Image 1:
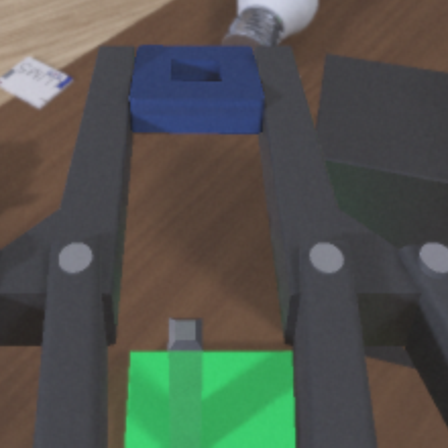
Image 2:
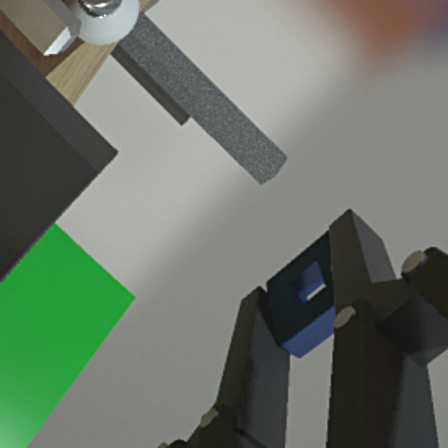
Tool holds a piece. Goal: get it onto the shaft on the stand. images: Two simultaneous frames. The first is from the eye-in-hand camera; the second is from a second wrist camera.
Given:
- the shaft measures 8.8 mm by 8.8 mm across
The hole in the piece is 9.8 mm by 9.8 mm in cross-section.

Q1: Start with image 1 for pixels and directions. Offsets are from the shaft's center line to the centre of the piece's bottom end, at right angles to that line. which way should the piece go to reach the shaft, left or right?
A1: left

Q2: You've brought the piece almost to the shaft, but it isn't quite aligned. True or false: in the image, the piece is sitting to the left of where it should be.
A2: False

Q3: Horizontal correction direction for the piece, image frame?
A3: left

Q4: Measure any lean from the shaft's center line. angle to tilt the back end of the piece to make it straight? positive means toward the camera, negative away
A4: +15.6°
